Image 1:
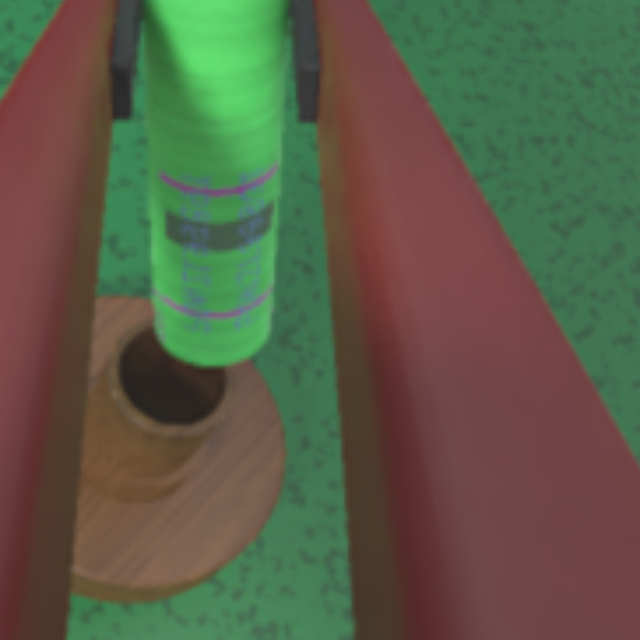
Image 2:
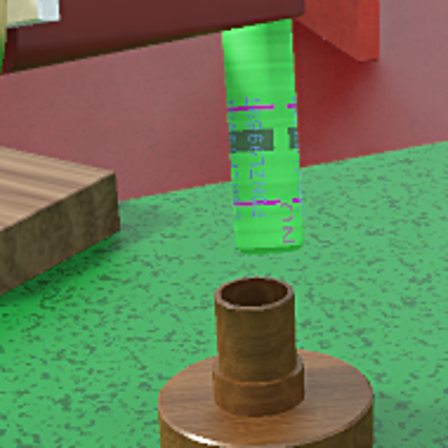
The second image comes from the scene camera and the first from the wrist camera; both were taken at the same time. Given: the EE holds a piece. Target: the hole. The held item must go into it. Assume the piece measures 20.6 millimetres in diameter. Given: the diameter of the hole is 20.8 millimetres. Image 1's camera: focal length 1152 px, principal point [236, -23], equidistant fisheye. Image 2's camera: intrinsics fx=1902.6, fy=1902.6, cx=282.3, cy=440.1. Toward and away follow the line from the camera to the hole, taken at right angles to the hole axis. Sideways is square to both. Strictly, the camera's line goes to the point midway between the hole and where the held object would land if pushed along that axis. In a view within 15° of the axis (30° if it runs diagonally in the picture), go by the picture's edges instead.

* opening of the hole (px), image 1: [172, 374]
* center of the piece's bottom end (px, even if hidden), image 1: [212, 328]
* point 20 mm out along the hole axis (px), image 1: [201, 328]
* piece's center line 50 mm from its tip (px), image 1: [214, 111]
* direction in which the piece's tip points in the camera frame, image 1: [-0.02, 0.85, 0.53]
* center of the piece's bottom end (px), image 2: [270, 252]
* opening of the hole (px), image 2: [253, 292]
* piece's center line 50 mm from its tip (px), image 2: [260, 83]
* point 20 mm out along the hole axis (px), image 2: [250, 231]
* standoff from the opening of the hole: 12.9 mm
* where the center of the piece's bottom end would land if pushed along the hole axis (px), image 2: [272, 291]
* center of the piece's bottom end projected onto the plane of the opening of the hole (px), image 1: [193, 358]

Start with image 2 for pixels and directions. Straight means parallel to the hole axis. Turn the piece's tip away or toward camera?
away

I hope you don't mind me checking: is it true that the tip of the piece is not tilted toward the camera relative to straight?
No

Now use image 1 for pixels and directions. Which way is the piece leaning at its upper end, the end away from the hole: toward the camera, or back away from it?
Back away from it

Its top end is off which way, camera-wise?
Away from the camera.
